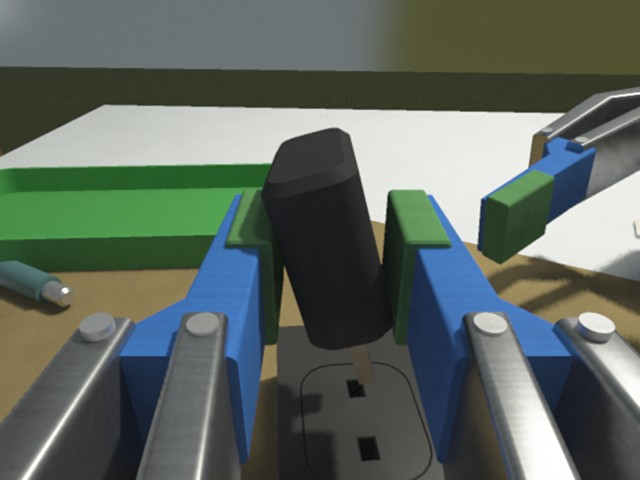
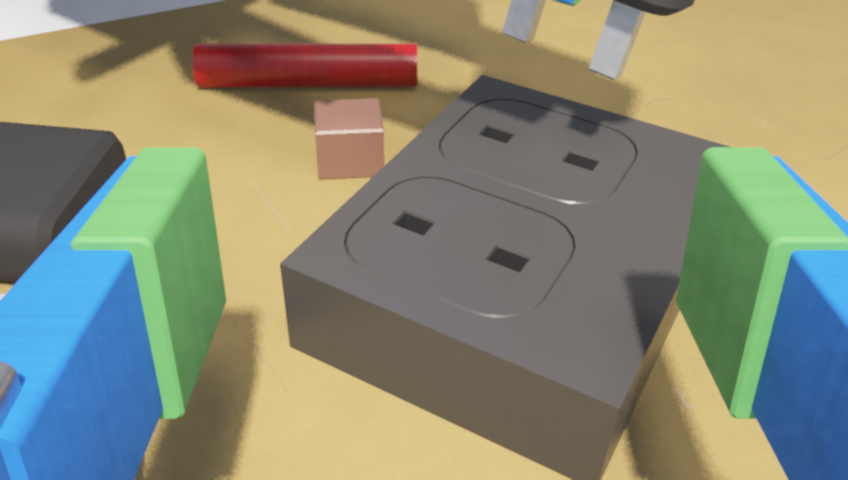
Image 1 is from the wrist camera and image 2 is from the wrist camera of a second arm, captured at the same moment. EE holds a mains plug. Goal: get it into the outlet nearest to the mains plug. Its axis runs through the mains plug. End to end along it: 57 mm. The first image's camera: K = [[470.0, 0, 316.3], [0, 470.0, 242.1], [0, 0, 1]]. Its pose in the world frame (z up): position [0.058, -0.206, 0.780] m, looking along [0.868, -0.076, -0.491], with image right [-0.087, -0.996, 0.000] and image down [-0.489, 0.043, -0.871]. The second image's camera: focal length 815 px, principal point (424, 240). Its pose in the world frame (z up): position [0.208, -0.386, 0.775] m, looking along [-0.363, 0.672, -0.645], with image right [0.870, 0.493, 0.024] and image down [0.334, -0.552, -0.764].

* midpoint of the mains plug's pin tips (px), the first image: (363, 348)
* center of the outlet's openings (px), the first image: (361, 416)
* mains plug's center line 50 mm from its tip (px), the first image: (315, 178)
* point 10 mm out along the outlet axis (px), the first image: (363, 391)
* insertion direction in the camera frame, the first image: [0.00, 0.87, 0.49]
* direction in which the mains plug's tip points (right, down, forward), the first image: [0.26, 0.88, 0.40]
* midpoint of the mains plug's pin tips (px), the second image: (559, 55)
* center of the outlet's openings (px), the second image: (538, 146)
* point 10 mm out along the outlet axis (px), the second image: (543, 110)
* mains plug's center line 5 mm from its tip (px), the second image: (567, 33)
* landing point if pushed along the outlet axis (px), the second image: (546, 148)
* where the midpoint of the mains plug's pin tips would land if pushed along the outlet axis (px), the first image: (359, 410)

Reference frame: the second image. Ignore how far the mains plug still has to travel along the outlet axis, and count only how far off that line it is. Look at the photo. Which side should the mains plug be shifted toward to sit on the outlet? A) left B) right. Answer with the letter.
A

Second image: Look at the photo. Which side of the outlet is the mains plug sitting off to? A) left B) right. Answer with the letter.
B

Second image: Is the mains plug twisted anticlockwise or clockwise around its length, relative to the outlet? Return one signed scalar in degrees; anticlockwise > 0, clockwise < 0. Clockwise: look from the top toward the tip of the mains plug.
-5

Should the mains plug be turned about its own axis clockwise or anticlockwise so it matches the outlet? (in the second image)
anticlockwise

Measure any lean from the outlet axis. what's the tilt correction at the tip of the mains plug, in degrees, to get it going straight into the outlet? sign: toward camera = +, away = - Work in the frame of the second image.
-12°

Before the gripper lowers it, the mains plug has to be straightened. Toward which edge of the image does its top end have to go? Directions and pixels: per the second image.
Left

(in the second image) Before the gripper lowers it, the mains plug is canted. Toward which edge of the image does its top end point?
Right

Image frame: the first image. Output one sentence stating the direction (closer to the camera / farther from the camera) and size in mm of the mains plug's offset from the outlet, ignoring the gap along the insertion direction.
The mains plug is 1.9 mm farther from the camera.

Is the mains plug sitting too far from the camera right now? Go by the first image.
Yes
